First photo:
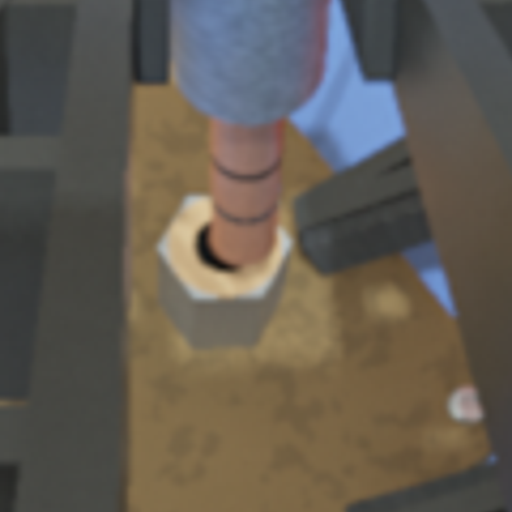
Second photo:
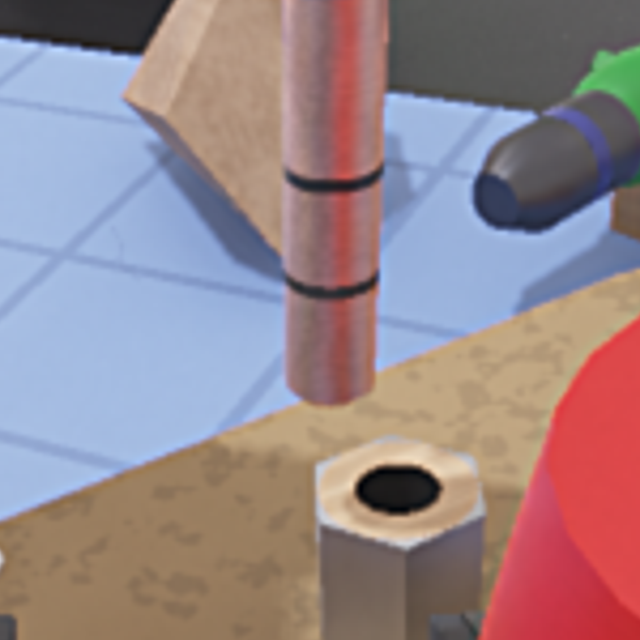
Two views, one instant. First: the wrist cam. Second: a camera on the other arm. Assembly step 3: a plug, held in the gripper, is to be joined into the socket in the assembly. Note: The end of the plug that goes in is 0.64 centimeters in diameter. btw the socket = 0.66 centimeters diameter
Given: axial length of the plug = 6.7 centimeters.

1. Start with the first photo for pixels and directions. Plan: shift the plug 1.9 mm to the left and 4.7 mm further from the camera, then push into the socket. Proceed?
Not yet. Tilt the plug's top 2 deg to the right, pivoting on its tip. Then make that move, and slide it straight in.
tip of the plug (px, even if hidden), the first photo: (244, 242)
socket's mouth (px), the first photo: (224, 245)
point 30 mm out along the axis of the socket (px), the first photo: (237, 85)
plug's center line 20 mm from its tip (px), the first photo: (247, 128)
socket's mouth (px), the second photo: (398, 489)
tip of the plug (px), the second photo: (330, 391)
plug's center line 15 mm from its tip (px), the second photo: (332, 194)
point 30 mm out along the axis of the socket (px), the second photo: (403, 110)
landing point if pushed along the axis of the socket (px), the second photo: (332, 502)
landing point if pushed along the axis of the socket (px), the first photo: (239, 287)
